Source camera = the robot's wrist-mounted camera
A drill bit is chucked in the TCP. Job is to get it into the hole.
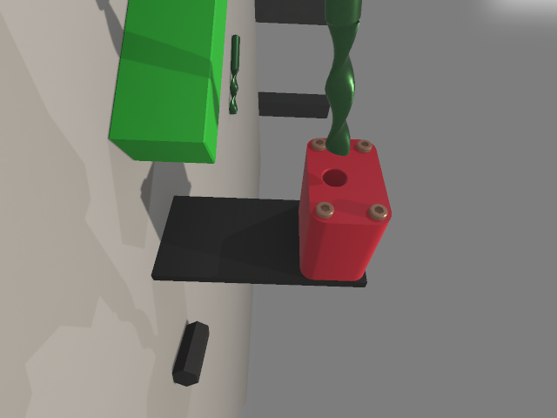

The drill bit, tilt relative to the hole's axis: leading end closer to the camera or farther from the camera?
Farther
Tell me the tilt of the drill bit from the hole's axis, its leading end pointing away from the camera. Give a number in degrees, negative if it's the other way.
5
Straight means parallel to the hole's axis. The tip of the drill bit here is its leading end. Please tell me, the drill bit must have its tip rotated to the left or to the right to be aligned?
To the left.
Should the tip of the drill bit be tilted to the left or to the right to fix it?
The tip should be tilted to the left.
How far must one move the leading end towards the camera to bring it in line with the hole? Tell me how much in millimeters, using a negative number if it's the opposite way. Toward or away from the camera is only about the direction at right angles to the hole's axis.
4
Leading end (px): (337, 150)
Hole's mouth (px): (334, 177)
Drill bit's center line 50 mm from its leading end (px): (342, 18)
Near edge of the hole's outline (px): (332, 186)
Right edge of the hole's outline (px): (346, 179)
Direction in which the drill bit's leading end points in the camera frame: [0.11, 0.58, 0.80]
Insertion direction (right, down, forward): [-0.03, 0.62, 0.78]
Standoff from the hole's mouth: 10 mm
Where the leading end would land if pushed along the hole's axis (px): (333, 169)
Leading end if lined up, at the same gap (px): (338, 158)
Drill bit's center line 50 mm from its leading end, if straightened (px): (368, 13)
